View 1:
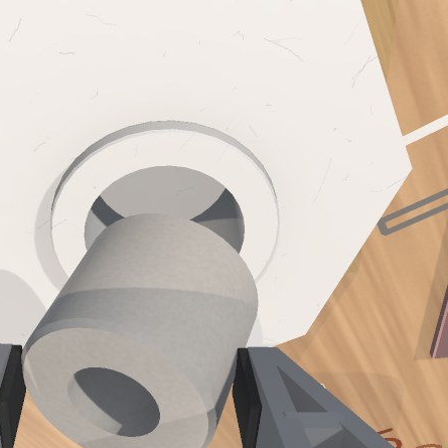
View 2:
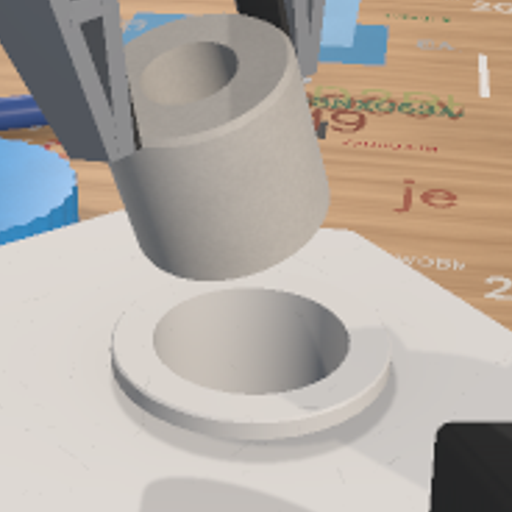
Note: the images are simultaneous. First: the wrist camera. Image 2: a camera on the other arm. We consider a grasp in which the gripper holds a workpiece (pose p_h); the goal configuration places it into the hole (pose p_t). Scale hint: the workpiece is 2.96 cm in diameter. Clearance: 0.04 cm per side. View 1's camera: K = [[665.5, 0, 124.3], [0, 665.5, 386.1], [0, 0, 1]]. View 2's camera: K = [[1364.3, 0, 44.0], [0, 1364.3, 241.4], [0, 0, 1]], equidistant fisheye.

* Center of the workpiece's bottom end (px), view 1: (169, 292)
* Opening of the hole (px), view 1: (164, 237)
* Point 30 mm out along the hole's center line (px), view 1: (168, 352)
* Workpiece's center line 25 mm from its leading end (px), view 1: (114, 400)
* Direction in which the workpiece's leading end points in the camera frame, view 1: [0.35, -0.70, 0.62]
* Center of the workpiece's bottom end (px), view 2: (232, 209)
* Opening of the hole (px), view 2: (251, 338)
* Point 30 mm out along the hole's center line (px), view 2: (255, 160)
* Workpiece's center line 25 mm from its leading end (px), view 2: (189, 76)
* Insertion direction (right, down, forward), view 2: [0.05, 0.88, 0.47]
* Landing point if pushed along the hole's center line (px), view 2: (230, 327)
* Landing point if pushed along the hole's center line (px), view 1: (165, 218)

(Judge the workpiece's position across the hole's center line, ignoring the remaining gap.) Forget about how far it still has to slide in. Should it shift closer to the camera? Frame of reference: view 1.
No

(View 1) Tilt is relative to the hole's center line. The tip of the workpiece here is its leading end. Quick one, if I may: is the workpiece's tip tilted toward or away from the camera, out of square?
Away

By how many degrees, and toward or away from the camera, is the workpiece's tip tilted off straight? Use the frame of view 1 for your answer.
3 degrees, away from the camera.
